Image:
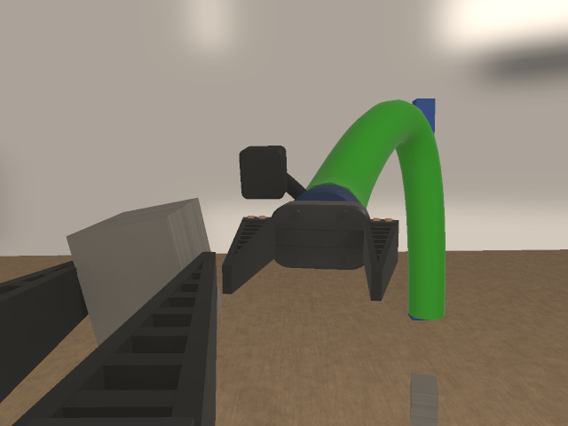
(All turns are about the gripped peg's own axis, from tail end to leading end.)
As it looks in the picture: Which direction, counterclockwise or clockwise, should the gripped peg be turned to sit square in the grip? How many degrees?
10° clockwise
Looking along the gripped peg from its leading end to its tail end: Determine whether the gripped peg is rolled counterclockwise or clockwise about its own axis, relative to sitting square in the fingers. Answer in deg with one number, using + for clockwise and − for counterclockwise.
10
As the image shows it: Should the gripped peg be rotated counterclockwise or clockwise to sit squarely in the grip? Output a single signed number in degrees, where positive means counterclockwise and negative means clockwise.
-10
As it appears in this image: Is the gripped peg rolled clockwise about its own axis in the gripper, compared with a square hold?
No
